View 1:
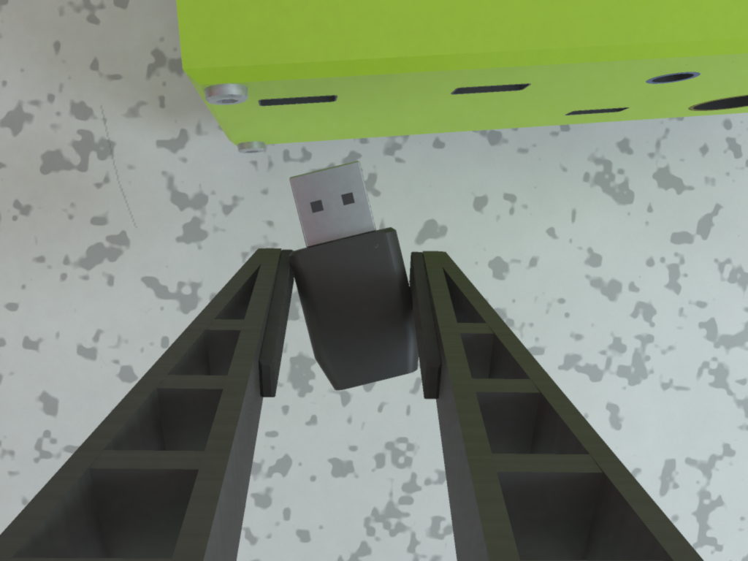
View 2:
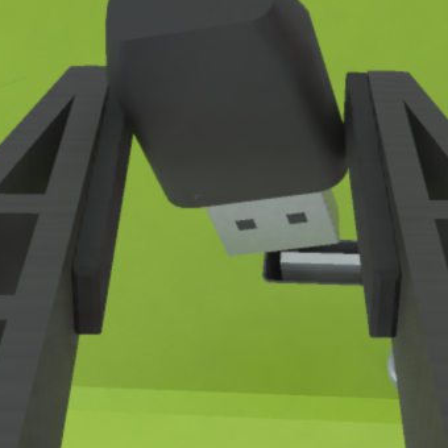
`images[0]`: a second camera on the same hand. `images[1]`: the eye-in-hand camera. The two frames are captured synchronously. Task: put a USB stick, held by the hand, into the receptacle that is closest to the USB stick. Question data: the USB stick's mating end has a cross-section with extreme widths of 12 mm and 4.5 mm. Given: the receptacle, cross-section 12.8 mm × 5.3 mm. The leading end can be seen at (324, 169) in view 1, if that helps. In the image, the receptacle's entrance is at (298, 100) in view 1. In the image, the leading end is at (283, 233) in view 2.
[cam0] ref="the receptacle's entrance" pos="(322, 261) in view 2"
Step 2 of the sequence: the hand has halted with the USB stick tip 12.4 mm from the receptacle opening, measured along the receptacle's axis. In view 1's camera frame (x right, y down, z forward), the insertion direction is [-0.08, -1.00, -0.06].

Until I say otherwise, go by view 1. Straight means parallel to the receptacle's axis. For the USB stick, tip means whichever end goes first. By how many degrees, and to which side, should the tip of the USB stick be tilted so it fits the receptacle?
9.2° to the right
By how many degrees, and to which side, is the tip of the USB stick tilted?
9.2° to the left
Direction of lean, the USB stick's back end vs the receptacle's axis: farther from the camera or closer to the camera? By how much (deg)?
1.3 deg farther
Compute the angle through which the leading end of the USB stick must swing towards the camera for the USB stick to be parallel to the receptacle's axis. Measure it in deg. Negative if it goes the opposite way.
-1.3
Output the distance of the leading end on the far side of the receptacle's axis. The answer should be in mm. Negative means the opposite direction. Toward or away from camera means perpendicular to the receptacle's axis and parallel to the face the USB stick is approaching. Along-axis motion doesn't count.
-3.8
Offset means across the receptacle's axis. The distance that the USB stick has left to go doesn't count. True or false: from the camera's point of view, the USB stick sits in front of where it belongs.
True
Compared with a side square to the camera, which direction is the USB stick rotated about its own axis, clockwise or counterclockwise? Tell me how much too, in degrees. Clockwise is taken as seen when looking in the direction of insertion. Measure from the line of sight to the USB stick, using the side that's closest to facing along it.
0.9 deg counterclockwise
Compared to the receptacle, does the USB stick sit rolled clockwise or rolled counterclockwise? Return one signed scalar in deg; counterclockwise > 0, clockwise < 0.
4.3
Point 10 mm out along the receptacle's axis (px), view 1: (303, 159)
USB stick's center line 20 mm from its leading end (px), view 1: (353, 285)
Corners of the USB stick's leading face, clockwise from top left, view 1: (288, 177), (359, 160), (359, 162), (290, 178)
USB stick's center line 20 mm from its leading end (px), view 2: (237, 118)
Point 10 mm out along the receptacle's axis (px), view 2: (318, 214)
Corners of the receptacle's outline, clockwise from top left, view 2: (268, 240), (378, 243), (377, 283), (264, 280)
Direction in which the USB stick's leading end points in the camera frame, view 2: [0.22, 0.60, 0.77]
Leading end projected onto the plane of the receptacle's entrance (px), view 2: (290, 290)
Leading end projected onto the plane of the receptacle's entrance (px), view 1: (318, 94)
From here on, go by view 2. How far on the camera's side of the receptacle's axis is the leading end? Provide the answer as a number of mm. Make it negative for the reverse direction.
3.4
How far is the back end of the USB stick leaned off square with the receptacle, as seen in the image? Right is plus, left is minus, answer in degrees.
-9.0°
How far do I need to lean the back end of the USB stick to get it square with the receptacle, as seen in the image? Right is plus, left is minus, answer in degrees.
9.0°
